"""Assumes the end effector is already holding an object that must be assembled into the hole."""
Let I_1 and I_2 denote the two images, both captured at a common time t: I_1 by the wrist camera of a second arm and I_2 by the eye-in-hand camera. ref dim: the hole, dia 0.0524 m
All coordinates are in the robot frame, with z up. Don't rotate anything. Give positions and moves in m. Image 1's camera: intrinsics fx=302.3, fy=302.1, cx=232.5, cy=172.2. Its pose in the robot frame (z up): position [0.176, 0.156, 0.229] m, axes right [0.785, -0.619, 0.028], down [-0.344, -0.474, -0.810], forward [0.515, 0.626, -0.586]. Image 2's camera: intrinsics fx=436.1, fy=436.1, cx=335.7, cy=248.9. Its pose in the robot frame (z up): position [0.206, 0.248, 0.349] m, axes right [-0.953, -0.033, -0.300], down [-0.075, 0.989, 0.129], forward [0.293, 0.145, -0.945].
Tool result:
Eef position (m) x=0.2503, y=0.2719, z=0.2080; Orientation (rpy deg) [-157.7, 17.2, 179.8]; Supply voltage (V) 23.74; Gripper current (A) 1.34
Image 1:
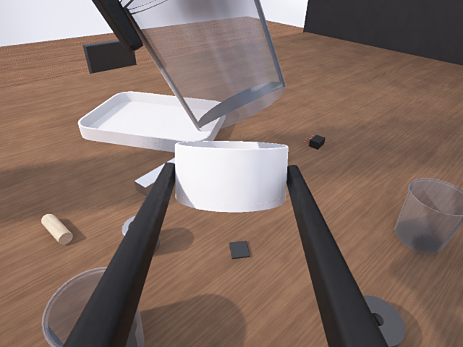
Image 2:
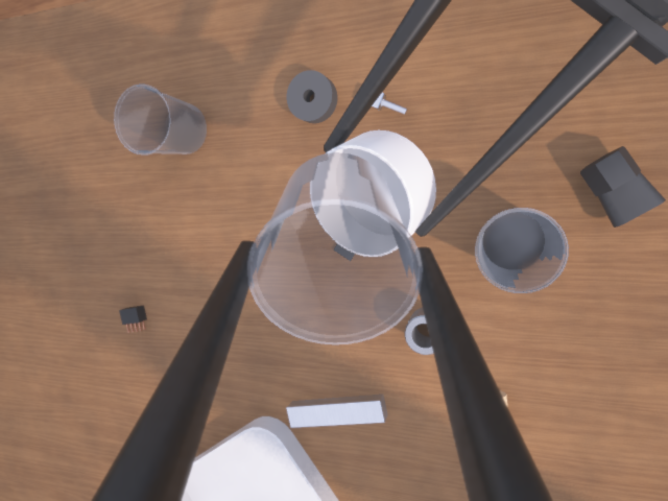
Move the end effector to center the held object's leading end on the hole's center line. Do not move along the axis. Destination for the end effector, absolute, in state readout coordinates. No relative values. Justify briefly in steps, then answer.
Now at x=0.2503, y=0.2719, z=0.2080
Move by x=0.0012, y=0.0068, z=-0.0031
x: 0.2503 + 0.0012 = 0.2515
y: 0.2719 + 0.0068 = 0.2787
z: 0.2080 - 0.0031 = 0.2049
Final answer: x=0.2515, y=0.2787, z=0.2049

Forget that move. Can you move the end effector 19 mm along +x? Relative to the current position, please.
x=0.0190, y=0.0000, z=0.0000
